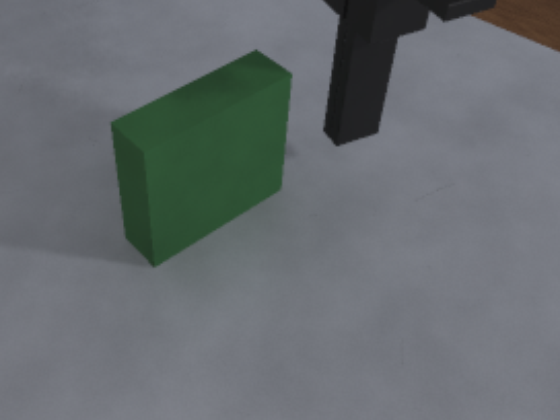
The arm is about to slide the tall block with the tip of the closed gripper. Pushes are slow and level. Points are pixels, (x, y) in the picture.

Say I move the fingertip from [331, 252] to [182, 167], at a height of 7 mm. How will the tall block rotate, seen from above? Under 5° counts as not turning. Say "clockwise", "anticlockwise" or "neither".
anticlockwise

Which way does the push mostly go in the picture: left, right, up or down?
left
